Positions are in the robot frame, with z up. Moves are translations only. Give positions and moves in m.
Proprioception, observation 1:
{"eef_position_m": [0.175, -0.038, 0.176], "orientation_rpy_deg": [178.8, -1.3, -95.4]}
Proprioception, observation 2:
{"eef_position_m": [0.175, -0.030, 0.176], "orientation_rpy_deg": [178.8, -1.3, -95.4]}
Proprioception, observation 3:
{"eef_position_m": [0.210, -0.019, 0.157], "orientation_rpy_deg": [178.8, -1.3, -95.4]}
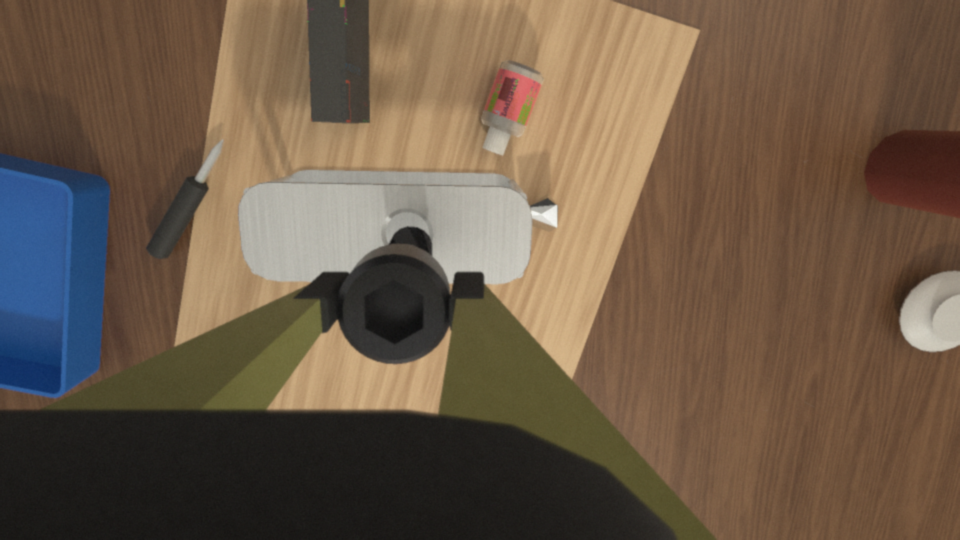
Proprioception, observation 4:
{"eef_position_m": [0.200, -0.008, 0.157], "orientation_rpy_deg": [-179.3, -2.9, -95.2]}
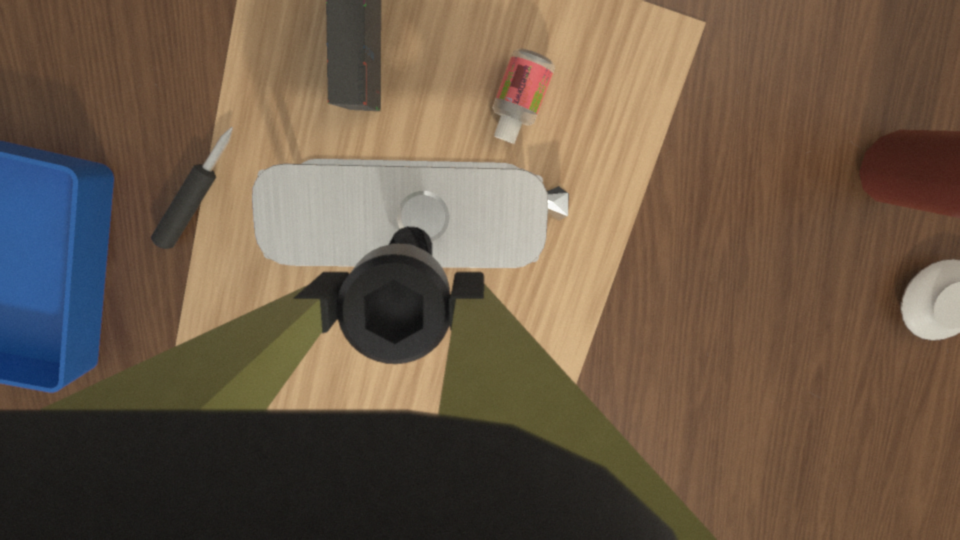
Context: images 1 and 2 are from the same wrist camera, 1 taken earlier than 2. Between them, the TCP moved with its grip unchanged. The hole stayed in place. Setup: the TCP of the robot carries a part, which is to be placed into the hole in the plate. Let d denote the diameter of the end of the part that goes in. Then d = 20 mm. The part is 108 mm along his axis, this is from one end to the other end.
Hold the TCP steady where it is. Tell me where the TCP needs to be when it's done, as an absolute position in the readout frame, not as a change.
[0.200, -0.008, 0.157]

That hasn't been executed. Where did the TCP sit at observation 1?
[0.175, -0.038, 0.176]
